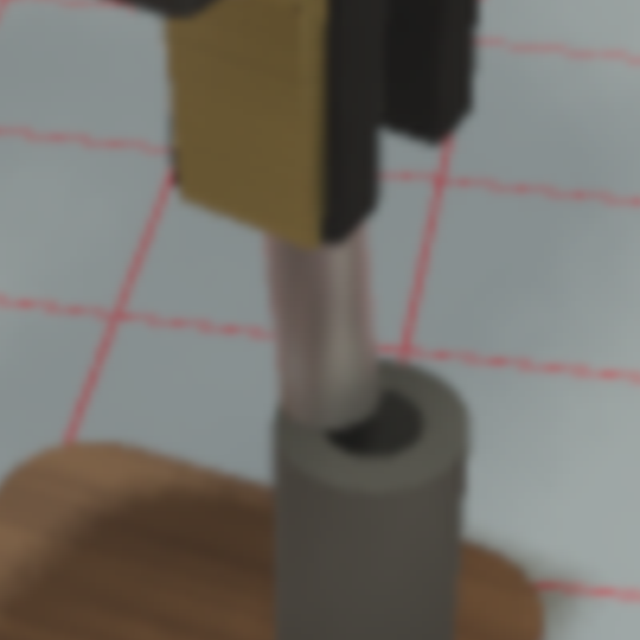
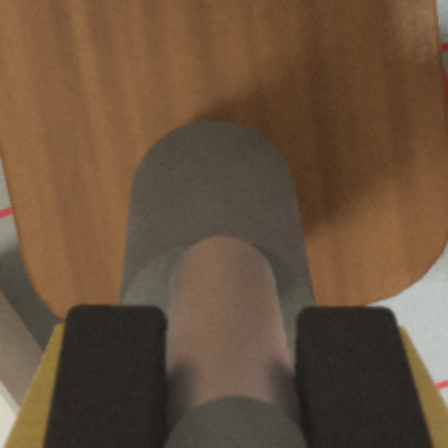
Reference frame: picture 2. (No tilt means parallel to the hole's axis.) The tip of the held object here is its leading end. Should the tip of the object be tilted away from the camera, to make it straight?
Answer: No

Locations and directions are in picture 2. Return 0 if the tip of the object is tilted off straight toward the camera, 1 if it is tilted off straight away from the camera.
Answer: 1

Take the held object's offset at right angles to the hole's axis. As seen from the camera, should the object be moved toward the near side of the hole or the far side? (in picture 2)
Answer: far
